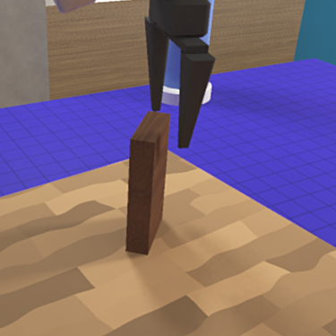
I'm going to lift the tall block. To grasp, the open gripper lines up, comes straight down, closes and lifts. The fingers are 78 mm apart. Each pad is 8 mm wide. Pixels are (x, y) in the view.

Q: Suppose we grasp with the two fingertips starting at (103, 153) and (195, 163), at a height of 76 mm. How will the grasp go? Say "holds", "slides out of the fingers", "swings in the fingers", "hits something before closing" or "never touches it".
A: holds
